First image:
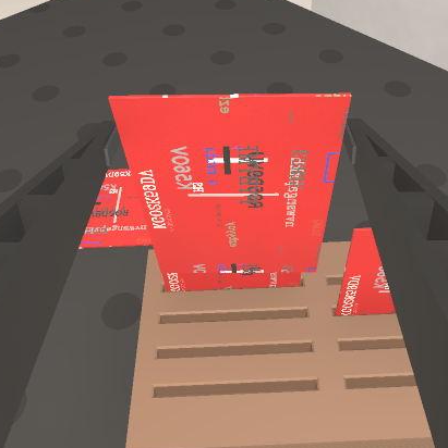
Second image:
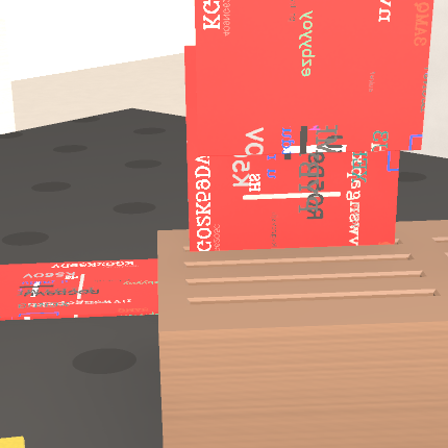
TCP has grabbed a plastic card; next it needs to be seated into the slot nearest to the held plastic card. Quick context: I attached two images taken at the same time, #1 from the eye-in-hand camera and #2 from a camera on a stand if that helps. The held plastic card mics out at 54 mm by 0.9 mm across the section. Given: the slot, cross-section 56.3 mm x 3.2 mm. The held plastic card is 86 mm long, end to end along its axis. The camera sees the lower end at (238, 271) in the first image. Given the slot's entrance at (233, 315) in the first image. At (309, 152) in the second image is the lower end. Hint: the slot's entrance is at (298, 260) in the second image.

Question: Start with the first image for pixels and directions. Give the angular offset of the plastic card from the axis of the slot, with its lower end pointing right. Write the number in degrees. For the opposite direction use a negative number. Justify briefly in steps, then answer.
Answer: Lower end at (238, 271)
50 mm back along its center line: (234, 188)
If it were straight, that would be at (234, 174)
The difference has a component of 1.2 px left
At about 3.59 px/mm, that's 1.2 / 3.59 = 0.3 mm
Its top leans asin(0.3 / 50) = 0° that way
So: 0
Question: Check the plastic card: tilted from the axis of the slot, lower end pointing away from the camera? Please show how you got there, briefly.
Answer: If it were straight, the plastic card would be seen about 32° from end-on
It's seen about 26° from end-on
Its top leans 32 - 26 = 6° toward the camera, so its lower end points away from the camera
So: yes
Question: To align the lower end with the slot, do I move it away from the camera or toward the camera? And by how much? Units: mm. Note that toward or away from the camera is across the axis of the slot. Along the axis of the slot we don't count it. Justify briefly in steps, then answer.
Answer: The first image: lower end at (238, 271), slot at (233, 315)
The second image: lower end at (309, 152), slot at (298, 260)
Let g be the gap along the axis, d the offset away from the first image's camera, and s the offset to the right in the first image
s ≈ 2.5 mm
In the first image it looks 14.1 mm out along the axis: 0.46 g + 0.89 d - 0.01 s = 14.1
In the second image it looks 26.2 mm out along the axis: 0.95 g + 0.31 d + 0.05 s = 26.2
Solving: g = 26.8 mm, d = 2.0 mm
So: toward, 2.0 mm
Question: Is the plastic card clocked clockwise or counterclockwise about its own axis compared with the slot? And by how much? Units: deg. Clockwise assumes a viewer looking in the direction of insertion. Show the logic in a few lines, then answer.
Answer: Across its lower end, its midline runs from (165, 272) to (311, 271)
Matched to the slot, that would run from (164, 275) to (311, 268)
So it's rolled about 2° clockwise
So: clockwise, 2°
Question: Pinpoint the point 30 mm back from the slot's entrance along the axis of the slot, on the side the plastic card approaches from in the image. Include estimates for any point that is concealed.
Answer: (231, 272)
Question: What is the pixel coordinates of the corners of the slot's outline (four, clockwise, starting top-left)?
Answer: (160, 314), (306, 308), (307, 315), (159, 322)
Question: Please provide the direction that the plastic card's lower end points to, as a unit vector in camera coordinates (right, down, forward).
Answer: [0.02, 0.66, 0.75]
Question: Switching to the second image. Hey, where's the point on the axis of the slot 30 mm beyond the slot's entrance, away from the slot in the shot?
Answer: (300, 141)
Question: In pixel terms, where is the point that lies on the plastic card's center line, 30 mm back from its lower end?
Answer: (312, 26)
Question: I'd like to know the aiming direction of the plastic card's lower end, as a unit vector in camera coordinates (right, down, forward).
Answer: [0.04, 0.87, 0.50]
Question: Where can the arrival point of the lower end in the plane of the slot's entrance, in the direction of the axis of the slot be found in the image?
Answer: (306, 258)
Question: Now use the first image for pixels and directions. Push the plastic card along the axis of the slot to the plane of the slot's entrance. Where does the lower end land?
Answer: (239, 310)
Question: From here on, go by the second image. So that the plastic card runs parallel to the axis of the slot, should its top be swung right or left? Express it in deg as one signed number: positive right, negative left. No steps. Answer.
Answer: 0
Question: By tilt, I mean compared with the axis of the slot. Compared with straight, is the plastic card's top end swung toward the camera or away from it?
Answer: The top end is swung toward the camera.
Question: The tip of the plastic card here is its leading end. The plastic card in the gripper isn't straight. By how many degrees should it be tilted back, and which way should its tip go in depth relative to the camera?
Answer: 6°, tip toward the camera
